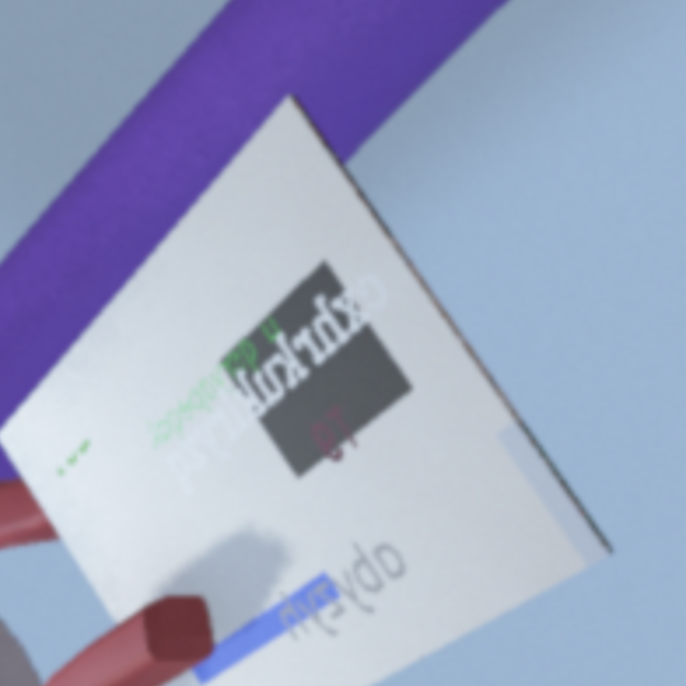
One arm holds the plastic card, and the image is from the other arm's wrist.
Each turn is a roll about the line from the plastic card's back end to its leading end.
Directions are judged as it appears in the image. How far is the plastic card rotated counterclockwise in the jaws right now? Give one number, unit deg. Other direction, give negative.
+28
